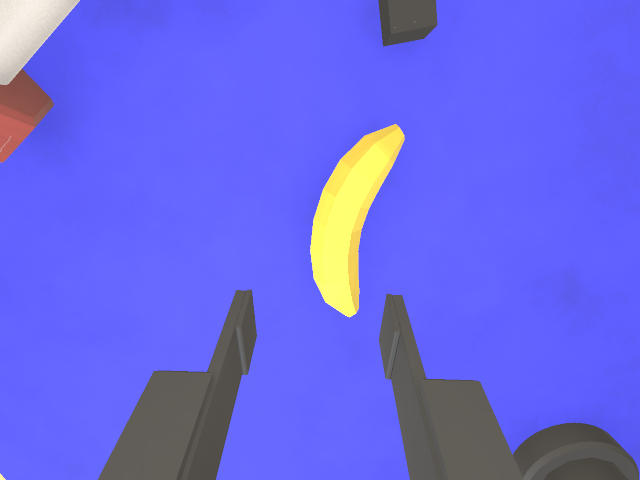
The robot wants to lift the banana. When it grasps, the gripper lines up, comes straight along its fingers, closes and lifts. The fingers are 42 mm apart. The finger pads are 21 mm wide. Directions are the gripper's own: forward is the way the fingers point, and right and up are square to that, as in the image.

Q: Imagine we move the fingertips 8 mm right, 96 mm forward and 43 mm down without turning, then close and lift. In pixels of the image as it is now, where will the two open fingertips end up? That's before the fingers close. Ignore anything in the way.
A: (300, 256) and (365, 258)

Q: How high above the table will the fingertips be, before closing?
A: 9 mm

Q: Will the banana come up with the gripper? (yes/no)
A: yes

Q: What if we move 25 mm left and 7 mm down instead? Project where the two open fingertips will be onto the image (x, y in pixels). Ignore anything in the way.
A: (183, 326) and (306, 330)

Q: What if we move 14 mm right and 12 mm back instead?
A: (294, 344) and (435, 348)

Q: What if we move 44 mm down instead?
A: (262, 394) and (367, 397)

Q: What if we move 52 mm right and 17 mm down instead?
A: (403, 352) and (521, 355)
